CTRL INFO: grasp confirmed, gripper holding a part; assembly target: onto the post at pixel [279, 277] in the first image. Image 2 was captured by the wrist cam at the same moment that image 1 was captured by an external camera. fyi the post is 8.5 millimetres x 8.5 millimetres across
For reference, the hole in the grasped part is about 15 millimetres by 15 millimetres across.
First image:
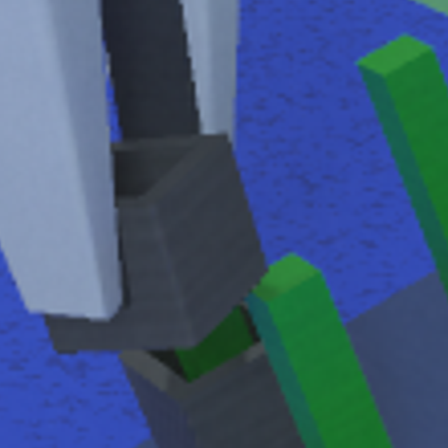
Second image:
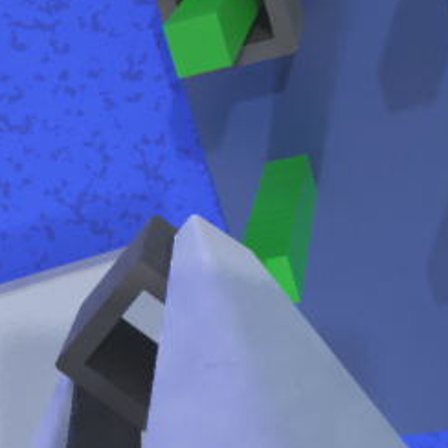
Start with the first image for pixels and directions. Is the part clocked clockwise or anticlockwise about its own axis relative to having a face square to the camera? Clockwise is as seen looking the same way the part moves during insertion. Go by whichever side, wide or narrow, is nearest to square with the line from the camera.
clockwise

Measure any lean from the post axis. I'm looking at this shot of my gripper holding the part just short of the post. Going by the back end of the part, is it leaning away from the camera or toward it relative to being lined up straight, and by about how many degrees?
Away from the camera, 5°

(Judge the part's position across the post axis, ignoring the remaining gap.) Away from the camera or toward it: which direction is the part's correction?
Away from the camera.

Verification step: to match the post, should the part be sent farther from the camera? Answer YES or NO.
YES

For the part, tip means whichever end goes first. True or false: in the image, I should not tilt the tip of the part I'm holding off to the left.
True

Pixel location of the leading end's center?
(162, 312)

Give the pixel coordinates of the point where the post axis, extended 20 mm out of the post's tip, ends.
(226, 147)

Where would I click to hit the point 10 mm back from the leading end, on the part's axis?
(141, 242)

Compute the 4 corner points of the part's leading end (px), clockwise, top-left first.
(51, 355), (131, 278), (272, 270), (196, 348)

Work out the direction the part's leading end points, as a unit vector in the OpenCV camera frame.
[0.27, 0.92, 0.29]

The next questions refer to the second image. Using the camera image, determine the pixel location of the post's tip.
(268, 283)

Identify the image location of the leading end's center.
(169, 299)

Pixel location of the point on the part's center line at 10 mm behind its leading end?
(162, 327)

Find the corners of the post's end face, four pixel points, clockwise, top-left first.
(235, 264), (286, 255), (300, 302), (249, 310)

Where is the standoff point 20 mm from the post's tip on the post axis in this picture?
(253, 350)

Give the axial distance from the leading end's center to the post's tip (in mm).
3

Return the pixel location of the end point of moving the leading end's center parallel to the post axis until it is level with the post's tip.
(173, 290)

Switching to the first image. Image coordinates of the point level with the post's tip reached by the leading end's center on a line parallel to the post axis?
(171, 333)

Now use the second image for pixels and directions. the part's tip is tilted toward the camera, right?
no

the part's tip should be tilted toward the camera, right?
yes
